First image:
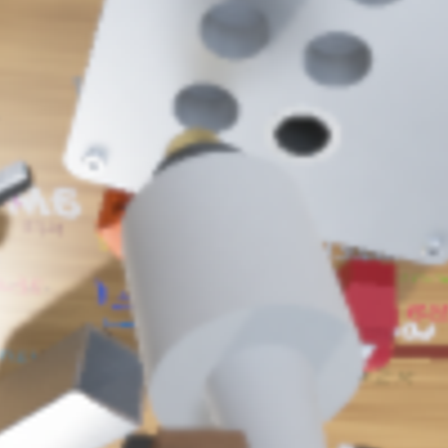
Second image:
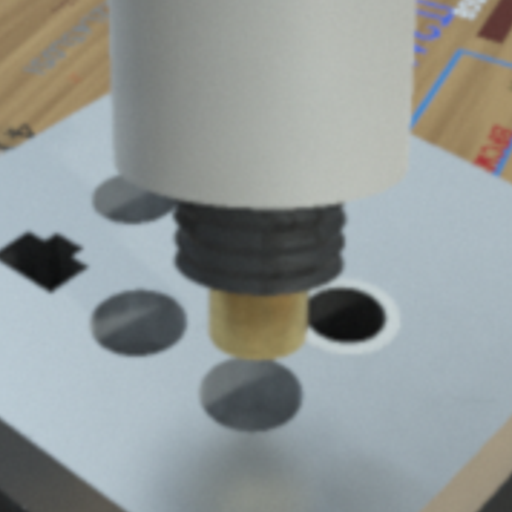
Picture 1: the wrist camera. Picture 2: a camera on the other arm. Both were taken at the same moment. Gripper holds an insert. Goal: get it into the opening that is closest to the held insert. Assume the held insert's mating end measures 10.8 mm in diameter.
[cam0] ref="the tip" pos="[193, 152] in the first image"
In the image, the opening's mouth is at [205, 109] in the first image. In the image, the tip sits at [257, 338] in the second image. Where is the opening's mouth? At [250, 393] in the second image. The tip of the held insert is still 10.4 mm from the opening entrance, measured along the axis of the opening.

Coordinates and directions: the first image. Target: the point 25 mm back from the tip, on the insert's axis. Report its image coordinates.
[219, 246]
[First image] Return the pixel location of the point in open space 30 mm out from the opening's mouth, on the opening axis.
[188, 233]
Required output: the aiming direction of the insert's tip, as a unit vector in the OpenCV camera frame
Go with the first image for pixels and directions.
[-0.22, -0.52, 0.82]
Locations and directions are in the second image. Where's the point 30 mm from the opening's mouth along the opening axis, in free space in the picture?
[258, 186]
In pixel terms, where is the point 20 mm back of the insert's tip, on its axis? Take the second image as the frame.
[260, 165]
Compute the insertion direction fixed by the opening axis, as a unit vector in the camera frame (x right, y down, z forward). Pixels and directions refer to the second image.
[0.03, 0.59, 0.81]
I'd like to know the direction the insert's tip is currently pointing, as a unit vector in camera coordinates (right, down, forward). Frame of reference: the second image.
[0.03, 0.79, 0.61]
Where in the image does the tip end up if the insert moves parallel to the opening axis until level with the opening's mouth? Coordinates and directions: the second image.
[255, 402]
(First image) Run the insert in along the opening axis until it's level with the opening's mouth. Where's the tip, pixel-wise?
[199, 113]
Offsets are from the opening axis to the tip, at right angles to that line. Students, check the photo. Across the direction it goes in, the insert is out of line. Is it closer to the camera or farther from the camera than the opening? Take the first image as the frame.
Farther
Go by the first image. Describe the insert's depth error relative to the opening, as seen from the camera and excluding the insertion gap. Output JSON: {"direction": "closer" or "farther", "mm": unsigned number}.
{"direction": "farther", "mm": 1.1}
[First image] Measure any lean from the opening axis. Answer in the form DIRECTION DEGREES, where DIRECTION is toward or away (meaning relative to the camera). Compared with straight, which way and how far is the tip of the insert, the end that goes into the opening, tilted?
away 9
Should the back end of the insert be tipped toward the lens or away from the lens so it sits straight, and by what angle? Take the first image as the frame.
Away from the lens, 9°
